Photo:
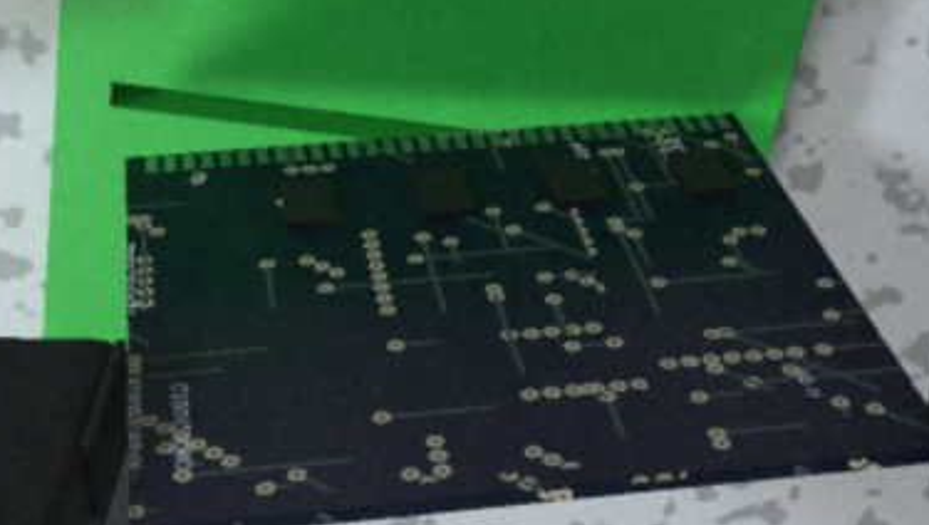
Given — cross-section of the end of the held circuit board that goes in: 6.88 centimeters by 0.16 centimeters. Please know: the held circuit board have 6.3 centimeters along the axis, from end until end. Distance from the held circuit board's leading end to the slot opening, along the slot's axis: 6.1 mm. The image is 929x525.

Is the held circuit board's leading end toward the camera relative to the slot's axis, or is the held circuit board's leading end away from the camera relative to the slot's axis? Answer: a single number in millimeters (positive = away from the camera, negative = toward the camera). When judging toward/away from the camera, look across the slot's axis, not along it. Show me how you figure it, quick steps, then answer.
Leading end at (435, 139), slot at (416, 134)
Gap along the axis ≈ 6.1 mm
Pushed straight in, it lands at (434, 115)
Its miss has a component of 17.9 px toward the camera
Scale that way ≈ 7.72 px/mm
Offset = 17.9 / 7.72 = 2.3 mm
Answer: -2.3
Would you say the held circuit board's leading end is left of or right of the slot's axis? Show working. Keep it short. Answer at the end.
Leading end at (435, 139), slot at (416, 134)
Gap along the axis ≈ 6.1 mm
Pushed straight in, it lands at (434, 115)
Its miss has a component of 18.9 px right
Scale that way ≈ 8.66 px/mm
Offset = 18.9 / 8.66 = 2.2 mm
Answer: right
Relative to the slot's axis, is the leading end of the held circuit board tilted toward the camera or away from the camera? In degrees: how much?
toward, 1°
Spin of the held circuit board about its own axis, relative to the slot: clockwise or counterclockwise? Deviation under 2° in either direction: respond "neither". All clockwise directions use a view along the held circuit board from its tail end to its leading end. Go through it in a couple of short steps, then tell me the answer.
Across its leading end, its midline runs from (138, 162) to (721, 118)
Matched to the slot, that would run from (137, 118) to (713, 159)
So it's rolled about 9° counterclockwise
Answer: counterclockwise
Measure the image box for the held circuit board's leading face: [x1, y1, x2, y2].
[137, 112, 721, 168]
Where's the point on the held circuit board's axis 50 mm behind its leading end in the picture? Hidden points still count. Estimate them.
(524, 404)
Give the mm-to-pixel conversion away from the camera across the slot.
7.7
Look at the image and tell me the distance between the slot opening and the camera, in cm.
20.0 cm
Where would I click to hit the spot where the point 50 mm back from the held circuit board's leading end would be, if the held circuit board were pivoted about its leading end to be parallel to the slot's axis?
(454, 405)
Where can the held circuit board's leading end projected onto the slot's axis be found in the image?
(417, 159)
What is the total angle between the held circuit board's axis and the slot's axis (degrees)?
7°
